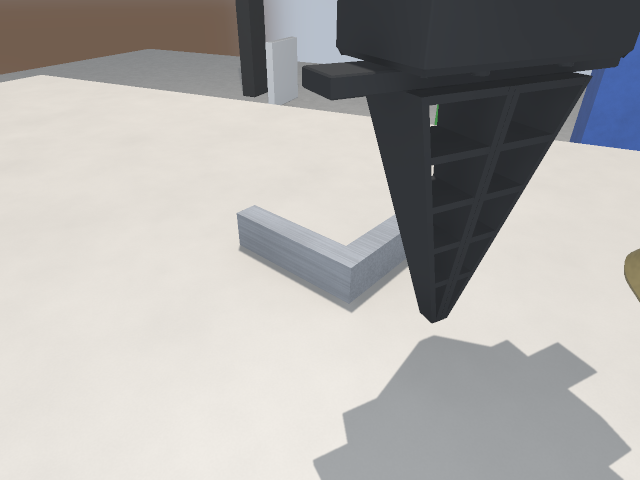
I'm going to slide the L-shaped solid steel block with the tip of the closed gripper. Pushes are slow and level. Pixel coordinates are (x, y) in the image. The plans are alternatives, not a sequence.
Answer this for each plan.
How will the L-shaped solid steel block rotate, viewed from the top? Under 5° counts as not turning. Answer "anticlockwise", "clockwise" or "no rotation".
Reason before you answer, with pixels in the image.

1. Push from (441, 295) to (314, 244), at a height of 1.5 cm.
Center of mass: (335, 247)
Looking along the push, its line passes 0.9 cm left of the center of mass.
Pushing on the left turns it clockwise.
Answer: clockwise

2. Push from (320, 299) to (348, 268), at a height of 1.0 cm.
Center of mass: (335, 247)
Looking along the push, its line passes 1.4 cm right of the center of mass.
Pushing on the right turns it counterclockwise.
Answer: anticlockwise
